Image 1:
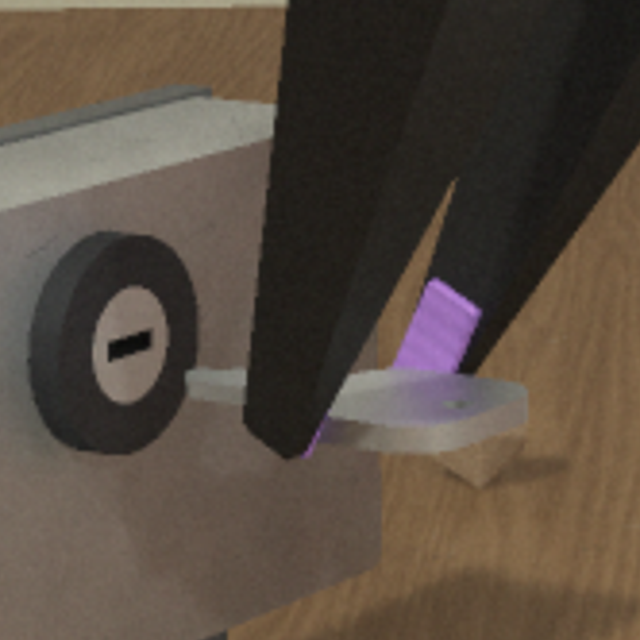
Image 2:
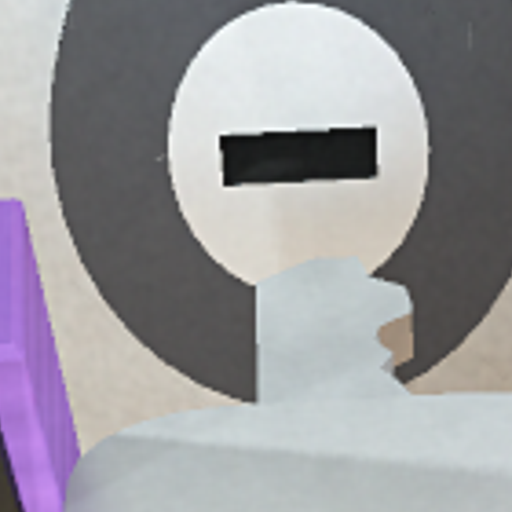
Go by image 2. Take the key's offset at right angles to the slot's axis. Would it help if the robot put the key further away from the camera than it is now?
No
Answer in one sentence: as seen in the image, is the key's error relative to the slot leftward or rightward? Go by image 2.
Its error is rightward.
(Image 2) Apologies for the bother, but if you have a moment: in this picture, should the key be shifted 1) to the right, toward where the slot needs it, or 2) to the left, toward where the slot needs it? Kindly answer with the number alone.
2
